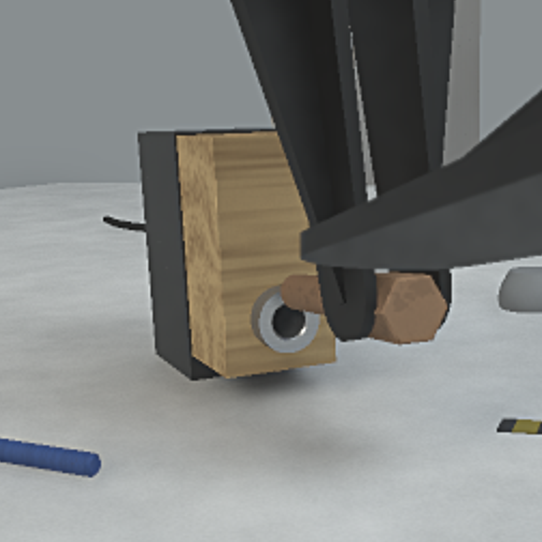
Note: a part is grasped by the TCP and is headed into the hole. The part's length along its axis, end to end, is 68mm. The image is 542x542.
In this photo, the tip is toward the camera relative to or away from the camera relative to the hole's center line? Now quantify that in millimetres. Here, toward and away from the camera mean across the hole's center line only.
toward, 5 mm
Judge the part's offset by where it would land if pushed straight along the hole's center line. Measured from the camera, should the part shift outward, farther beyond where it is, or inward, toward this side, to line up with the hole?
Outward
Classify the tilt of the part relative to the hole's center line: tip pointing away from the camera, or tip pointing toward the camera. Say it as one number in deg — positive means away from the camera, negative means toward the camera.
4
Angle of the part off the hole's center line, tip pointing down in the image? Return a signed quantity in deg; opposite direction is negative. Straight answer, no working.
4
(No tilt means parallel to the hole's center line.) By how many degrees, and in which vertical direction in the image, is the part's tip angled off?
4° down
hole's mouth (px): x=289, y=321
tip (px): x=297, y=291
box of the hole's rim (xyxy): [273, 303, 306, 338]
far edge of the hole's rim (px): x=304, y=327
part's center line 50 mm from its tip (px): x=378, y=304
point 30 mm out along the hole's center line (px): x=336, y=342
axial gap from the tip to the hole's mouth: 7 mm
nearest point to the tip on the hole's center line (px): x=299, y=325
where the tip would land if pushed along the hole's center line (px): x=287, y=287
